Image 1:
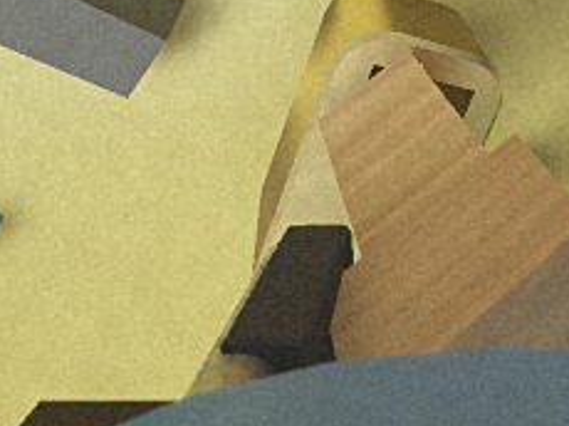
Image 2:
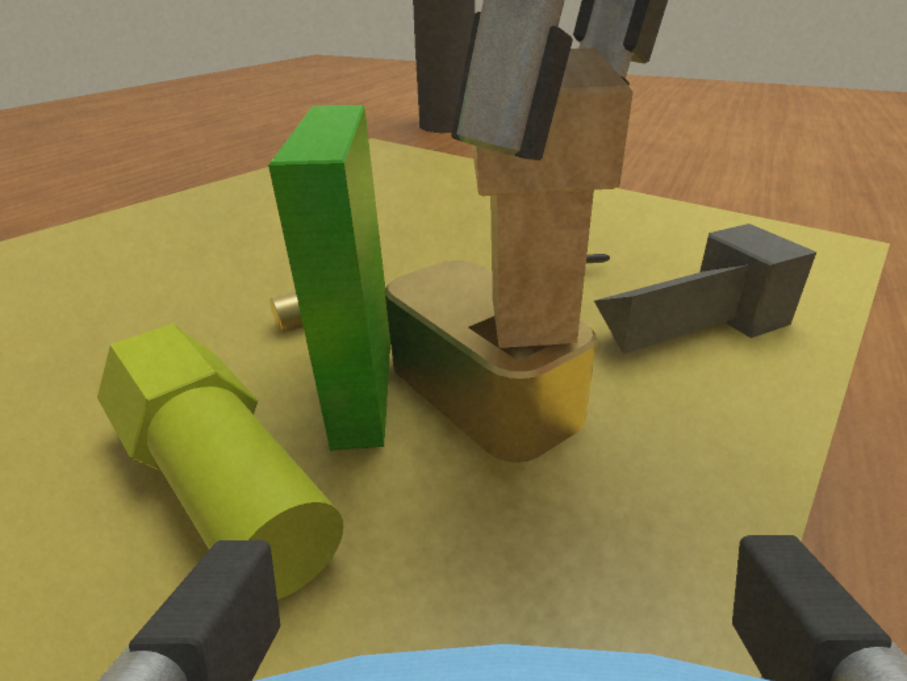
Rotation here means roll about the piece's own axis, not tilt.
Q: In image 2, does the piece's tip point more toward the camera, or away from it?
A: Away
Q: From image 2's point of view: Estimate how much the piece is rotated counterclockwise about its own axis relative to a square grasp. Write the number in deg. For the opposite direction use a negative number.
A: 31
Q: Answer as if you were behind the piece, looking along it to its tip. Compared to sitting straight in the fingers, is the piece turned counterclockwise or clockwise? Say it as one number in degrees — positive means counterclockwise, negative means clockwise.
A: 31
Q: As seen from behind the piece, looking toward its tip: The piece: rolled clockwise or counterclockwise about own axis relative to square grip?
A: Counterclockwise
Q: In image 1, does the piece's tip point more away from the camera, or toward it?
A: Away
